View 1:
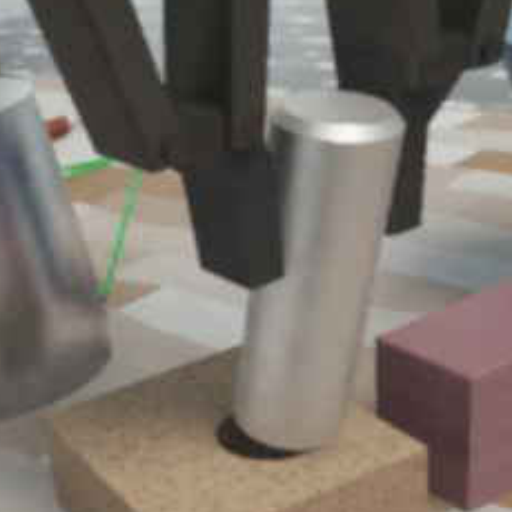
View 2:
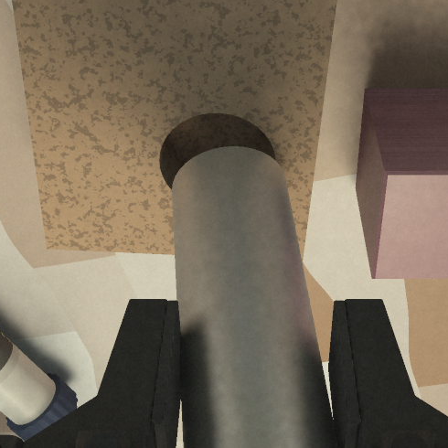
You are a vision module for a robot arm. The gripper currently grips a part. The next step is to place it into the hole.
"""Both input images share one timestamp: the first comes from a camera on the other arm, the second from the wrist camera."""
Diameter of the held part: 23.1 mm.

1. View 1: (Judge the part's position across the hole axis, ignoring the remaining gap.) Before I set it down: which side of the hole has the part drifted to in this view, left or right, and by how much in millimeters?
Right, 3.7 millimeters
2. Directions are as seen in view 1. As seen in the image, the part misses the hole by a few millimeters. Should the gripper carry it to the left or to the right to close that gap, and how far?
To the left, 3.7 mm
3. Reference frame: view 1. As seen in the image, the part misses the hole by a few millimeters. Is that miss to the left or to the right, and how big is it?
To the right, 3.7 mm
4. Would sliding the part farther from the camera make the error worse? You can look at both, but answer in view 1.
No
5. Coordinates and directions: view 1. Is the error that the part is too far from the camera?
No
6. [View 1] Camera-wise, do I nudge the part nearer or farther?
farther
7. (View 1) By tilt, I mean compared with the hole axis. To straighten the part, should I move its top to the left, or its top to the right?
Top to the left
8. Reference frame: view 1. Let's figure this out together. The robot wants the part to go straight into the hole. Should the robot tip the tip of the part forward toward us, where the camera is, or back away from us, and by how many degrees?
Forward toward us, 3.9 degrees.
